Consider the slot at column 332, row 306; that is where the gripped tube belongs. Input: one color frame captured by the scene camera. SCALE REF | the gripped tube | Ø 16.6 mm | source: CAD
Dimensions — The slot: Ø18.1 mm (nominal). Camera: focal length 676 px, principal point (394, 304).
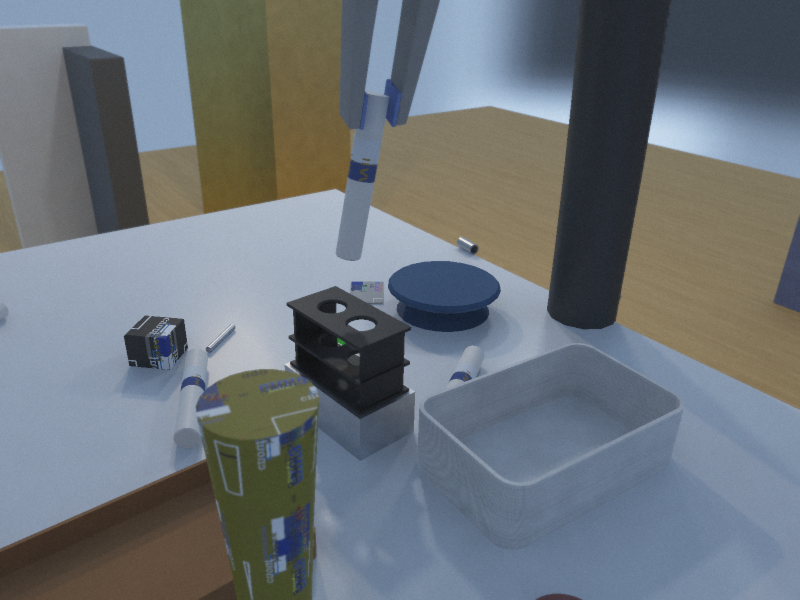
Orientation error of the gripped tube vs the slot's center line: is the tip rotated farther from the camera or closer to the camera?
closer

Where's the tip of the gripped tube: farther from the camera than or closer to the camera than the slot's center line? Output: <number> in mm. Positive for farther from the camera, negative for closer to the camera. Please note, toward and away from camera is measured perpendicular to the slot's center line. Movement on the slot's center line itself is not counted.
3.3

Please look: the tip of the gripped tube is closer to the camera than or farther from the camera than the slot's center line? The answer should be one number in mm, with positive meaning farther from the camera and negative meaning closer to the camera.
3.3

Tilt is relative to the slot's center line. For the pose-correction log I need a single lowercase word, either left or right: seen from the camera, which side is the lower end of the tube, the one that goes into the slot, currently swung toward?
left

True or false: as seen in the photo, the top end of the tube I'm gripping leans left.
False

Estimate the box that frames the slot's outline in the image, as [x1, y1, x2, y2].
[318, 300, 345, 312]

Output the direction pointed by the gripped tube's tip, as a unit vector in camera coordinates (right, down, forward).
[-0.18, 0.91, 0.37]

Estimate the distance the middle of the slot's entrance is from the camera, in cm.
44.9 cm

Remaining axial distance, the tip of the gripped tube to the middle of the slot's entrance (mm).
33.9 mm

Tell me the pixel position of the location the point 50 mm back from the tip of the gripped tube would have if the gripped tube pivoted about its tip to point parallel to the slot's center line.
(346, 180)

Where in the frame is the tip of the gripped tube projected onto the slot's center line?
(330, 258)

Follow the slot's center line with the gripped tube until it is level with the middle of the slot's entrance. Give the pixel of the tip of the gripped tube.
(348, 303)
